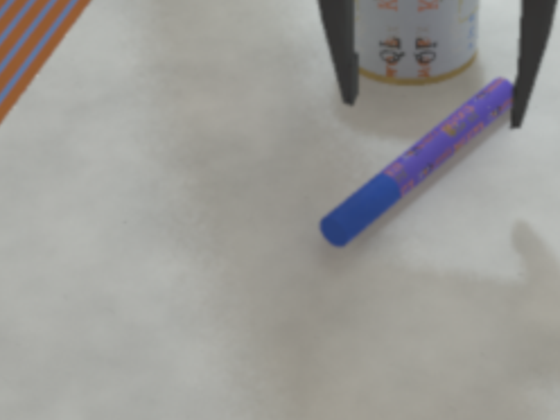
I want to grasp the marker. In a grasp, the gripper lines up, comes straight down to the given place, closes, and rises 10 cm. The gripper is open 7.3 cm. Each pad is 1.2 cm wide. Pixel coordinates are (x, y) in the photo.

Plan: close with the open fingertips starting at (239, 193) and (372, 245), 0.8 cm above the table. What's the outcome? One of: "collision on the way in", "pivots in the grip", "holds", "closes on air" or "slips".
holds
